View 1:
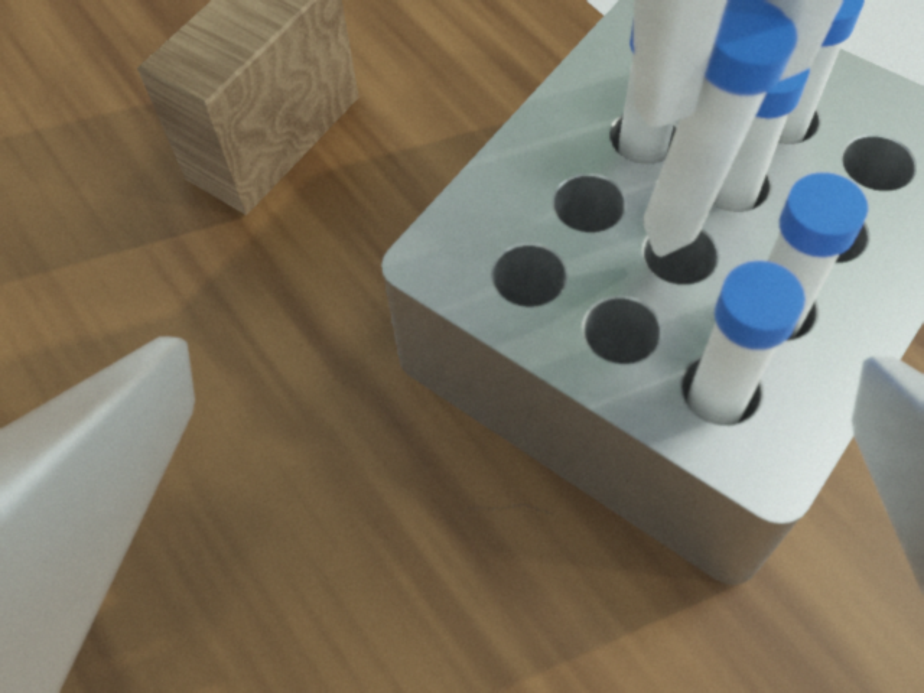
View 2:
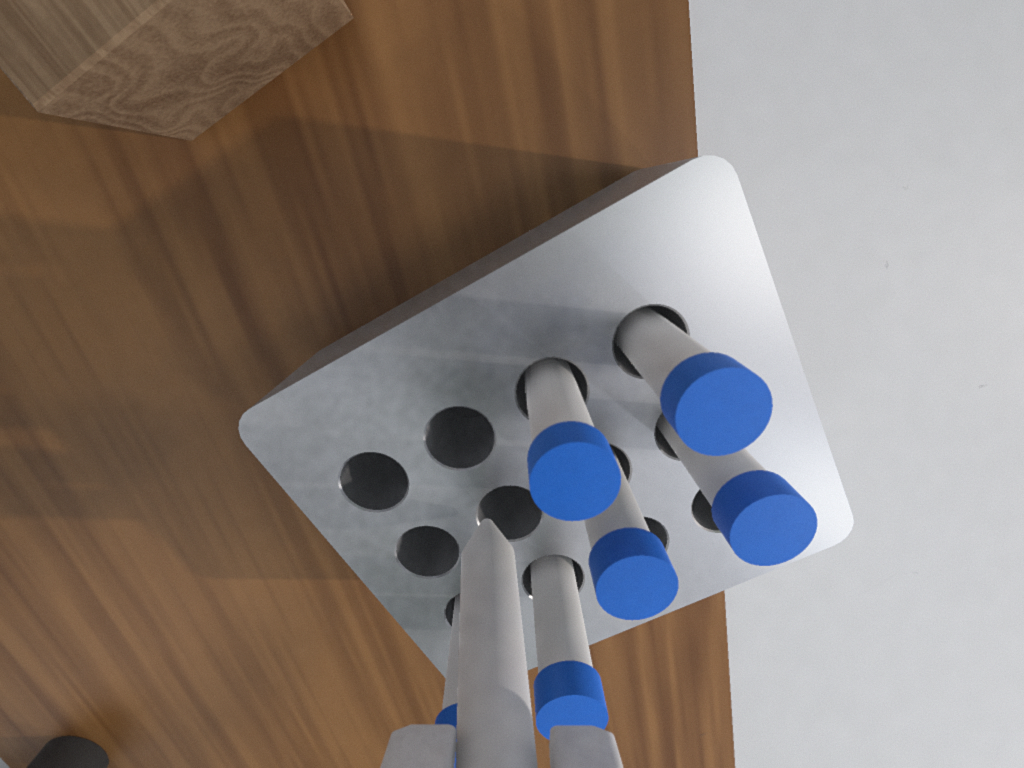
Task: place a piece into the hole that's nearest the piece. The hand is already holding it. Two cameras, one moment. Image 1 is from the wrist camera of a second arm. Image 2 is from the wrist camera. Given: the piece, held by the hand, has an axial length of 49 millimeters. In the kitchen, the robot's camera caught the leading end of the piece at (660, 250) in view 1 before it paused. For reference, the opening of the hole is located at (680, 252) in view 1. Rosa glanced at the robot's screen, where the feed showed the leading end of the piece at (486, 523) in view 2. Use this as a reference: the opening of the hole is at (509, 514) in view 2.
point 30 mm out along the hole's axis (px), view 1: (715, 132)
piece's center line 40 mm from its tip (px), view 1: (731, 83)
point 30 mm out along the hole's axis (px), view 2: (513, 657)
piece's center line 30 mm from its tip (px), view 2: (493, 688)
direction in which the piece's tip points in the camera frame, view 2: [-0.08, -0.43, 0.90]
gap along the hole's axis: 3.0 mm
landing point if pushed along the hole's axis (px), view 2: (487, 513)
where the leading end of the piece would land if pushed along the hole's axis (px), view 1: (657, 260)

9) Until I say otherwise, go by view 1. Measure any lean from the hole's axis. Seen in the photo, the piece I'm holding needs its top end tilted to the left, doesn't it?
Yes

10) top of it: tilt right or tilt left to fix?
left

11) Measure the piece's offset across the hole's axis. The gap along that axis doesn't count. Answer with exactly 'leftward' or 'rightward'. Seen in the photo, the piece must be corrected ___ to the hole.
rightward

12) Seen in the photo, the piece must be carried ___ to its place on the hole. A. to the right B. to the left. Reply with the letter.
A

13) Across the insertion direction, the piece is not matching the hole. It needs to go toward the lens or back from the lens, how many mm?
Back from the lens, 2.6 mm.

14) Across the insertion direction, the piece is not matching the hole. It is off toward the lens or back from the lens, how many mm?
Toward the lens, 2.6 mm.

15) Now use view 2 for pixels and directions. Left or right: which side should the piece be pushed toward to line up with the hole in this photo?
right

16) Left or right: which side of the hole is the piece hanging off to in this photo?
left
